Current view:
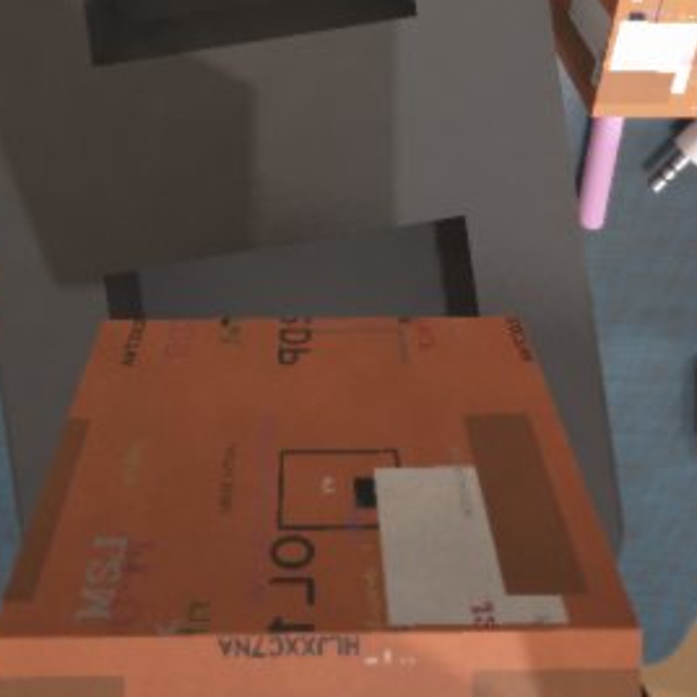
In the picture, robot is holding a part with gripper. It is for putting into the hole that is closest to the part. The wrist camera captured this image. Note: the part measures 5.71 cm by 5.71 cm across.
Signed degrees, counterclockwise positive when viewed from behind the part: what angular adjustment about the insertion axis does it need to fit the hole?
+8
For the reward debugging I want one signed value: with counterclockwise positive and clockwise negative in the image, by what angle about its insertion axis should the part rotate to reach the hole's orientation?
8°
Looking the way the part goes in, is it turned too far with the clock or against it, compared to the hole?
With it
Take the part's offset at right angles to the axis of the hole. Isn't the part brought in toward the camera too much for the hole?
Yes
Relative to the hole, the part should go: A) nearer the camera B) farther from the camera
B
